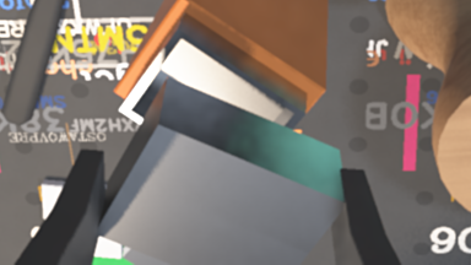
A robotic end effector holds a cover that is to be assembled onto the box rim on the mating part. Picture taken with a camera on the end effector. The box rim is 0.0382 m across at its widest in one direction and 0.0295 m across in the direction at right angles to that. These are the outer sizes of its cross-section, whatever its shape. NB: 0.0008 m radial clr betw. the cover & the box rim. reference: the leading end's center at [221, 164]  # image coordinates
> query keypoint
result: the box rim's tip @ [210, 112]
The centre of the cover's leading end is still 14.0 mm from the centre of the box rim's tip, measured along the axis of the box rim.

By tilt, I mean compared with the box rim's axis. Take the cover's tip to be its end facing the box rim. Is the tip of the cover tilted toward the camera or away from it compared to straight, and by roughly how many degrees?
Toward the camera, 5°
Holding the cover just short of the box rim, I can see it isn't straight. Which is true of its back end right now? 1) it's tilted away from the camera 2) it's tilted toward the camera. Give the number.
1
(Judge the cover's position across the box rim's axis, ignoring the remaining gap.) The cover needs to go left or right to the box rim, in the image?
Left
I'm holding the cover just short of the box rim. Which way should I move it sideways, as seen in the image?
Left.
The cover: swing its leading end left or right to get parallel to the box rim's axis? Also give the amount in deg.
Right, 8°
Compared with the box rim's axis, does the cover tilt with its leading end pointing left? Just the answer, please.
Yes
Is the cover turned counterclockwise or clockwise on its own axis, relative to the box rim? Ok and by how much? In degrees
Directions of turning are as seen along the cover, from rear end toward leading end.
Counterclockwise, 6°
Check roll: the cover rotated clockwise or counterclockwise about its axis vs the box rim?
Counterclockwise
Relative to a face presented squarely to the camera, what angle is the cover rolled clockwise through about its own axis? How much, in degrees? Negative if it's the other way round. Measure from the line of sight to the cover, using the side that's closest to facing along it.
23
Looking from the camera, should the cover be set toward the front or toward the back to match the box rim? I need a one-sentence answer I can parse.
It should be set toward the front.
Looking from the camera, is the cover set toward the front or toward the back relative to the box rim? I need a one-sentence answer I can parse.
It is set toward the back.
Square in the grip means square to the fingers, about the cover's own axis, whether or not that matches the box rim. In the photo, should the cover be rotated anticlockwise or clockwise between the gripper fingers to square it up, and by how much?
It should be rotated 23° anticlockwise between the fingers.
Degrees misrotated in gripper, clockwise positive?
+23°
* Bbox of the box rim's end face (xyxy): [119, 28, 306, 190]
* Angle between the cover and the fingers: 0°
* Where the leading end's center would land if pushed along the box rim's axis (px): [229, 129]
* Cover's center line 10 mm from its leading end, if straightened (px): [214, 193]
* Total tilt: 9°
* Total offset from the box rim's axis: 6.7 mm
